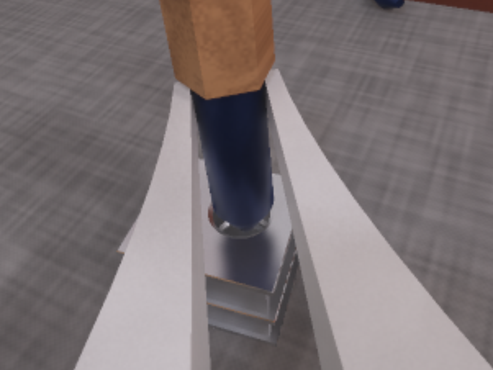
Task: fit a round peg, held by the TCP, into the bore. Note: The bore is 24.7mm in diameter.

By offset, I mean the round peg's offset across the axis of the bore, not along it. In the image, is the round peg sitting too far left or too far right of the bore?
Right
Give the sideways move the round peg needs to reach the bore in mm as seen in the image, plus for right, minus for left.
-1.5 mm
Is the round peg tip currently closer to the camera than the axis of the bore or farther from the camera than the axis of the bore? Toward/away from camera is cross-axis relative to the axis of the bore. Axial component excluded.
Closer
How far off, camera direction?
7.8 mm too close to the camera.
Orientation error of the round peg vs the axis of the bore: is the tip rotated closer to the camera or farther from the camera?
Closer
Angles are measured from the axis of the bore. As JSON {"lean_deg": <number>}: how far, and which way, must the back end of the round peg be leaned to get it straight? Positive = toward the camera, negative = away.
{"lean_deg": 2}
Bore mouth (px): (241, 210)
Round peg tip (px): (246, 224)
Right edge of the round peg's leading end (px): (255, 223)
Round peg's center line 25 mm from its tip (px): (240, 181)
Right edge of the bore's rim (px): (270, 207)
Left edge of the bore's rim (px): (212, 213)
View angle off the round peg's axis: 40°
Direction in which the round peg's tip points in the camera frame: [0.09, 0.81, 0.57]
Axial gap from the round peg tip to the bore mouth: 0.3 mm
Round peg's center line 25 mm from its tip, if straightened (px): (242, 182)
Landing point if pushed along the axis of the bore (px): (246, 225)
